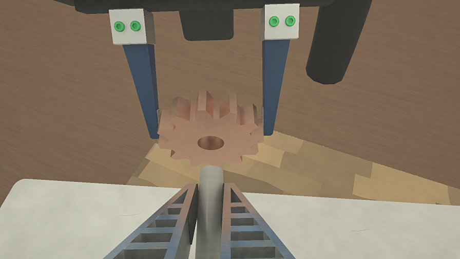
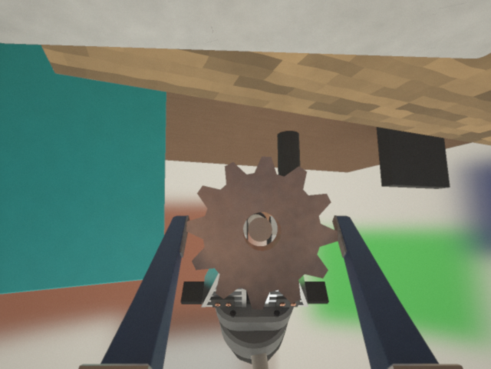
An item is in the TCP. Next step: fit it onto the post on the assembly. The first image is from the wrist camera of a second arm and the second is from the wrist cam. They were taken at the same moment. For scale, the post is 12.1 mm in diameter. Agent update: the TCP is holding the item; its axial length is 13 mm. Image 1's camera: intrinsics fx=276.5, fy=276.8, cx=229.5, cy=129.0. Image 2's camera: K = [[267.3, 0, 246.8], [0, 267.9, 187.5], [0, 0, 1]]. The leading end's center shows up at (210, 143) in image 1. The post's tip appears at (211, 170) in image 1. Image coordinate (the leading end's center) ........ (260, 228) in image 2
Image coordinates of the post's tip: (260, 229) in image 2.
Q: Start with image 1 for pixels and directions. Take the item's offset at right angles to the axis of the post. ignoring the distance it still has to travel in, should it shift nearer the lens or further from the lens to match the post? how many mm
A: nearer the lens, 1.9 mm
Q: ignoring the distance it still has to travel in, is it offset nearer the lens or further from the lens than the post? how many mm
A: further from the lens, 1.9 mm
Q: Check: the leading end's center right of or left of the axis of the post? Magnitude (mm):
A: 0.7 mm left
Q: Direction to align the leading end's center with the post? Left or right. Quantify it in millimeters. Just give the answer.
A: 0.7 mm right
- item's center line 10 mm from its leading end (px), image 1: (211, 128)
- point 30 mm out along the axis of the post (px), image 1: (212, 123)
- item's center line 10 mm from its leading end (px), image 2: (261, 230)
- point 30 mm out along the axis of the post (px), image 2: (264, 236)
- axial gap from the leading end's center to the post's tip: 17.7 mm
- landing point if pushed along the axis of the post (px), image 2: (258, 225)
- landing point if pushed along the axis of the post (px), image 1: (209, 172)
